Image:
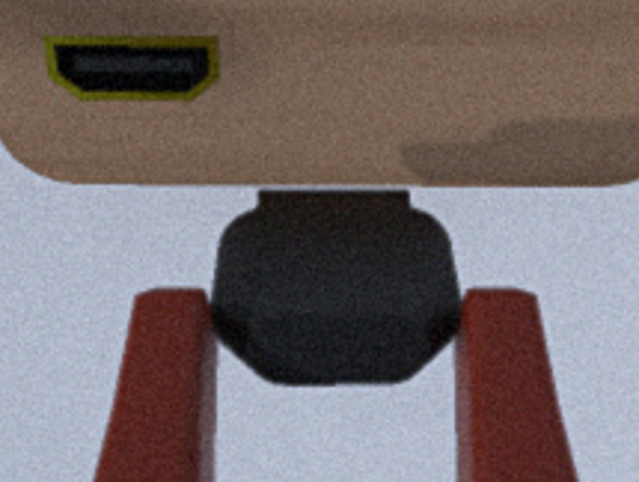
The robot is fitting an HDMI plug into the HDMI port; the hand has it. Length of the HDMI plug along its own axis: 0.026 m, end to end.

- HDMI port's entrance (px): [133, 69]
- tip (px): [333, 210]
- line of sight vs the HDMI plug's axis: 24°
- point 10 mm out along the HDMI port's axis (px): [121, 125]
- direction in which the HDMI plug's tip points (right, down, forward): [-0.01, -0.52, 0.86]
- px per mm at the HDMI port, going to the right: 10.6
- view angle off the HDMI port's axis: 30°
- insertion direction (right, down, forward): [0.00, -0.67, 0.74]
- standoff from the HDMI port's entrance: 11 mm
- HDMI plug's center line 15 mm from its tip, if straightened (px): [333, 311]
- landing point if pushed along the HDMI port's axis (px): [333, 145]
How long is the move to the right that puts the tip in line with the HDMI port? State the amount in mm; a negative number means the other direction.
-20
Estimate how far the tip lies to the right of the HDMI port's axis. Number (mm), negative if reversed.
+20
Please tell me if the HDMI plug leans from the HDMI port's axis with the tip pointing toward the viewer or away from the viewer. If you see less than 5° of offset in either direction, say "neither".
away
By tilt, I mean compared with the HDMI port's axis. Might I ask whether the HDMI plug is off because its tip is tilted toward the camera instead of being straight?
No
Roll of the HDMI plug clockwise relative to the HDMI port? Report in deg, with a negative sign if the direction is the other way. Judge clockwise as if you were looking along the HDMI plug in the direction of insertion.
0
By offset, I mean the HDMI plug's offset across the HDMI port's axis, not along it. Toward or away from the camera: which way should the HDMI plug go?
Toward the camera
